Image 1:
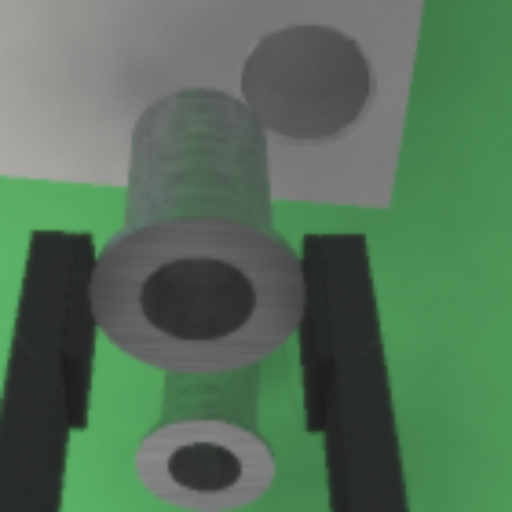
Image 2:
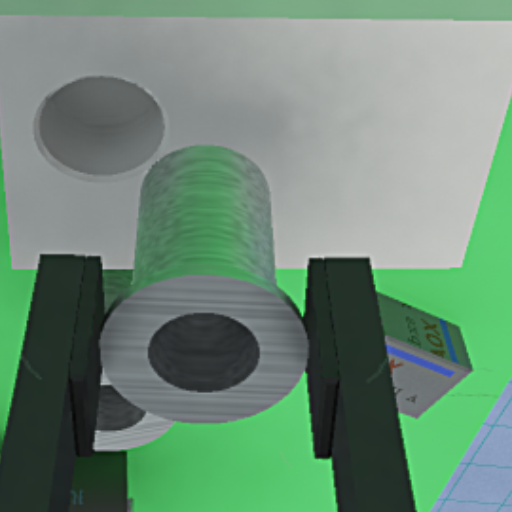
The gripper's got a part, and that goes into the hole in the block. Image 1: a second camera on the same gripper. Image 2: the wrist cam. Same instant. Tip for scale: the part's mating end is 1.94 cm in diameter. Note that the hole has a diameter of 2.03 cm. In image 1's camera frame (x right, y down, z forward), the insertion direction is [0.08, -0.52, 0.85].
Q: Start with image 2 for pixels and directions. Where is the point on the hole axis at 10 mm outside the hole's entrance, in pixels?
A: (101,171)
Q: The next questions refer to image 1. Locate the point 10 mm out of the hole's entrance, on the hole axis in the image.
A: (307,118)
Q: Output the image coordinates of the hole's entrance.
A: (306,86)
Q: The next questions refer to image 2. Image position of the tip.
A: (204,198)
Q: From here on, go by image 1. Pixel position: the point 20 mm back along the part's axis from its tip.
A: (198,236)
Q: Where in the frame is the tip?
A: (199,145)
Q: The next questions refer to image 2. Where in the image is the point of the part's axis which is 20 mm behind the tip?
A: (204,289)
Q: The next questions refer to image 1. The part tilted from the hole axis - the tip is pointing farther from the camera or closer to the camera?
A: closer
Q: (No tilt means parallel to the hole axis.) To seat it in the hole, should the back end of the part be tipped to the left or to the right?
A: left
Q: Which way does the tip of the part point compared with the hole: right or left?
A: Left
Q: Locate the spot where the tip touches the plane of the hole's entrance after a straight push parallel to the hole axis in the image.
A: (206,86)
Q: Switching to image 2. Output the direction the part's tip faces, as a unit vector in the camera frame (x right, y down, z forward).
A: [0.02, -0.58, 0.81]
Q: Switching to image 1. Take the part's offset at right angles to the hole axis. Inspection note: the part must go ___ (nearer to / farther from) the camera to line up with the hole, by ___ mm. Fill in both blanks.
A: Nearer to, 0.8 mm
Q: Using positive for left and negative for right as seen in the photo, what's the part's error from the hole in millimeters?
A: +15.6 mm
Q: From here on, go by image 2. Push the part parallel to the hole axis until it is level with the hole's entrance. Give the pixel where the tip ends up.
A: (198,124)
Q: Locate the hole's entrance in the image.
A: (102,131)
